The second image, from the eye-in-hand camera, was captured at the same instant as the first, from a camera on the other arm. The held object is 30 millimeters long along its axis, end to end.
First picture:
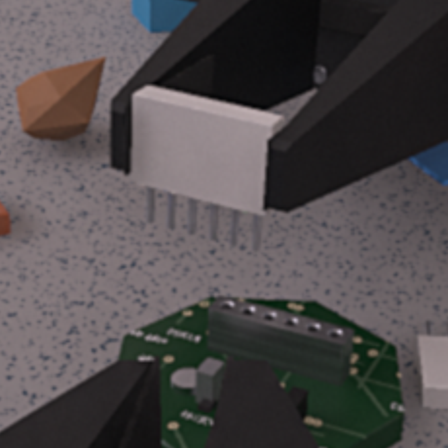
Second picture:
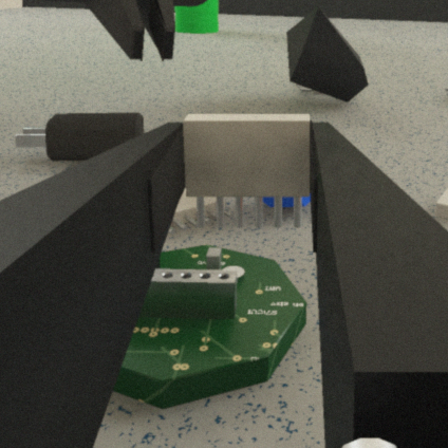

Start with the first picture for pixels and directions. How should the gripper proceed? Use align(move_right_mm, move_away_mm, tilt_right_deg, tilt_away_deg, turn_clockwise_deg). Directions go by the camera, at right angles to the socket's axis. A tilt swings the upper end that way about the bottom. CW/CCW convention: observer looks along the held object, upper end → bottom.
align(17.2, -9.1, -2, -1, 0)
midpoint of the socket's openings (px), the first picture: (280, 319)
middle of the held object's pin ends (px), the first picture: (201, 235)
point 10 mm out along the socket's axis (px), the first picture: (281, 278)
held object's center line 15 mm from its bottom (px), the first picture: (204, 171)
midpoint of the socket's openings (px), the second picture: (177, 275)
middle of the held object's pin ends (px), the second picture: (249, 226)
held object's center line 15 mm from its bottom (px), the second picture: (248, 172)
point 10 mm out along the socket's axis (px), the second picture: (176, 240)
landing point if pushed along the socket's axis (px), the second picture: (248, 279)
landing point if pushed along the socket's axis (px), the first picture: (201, 295)
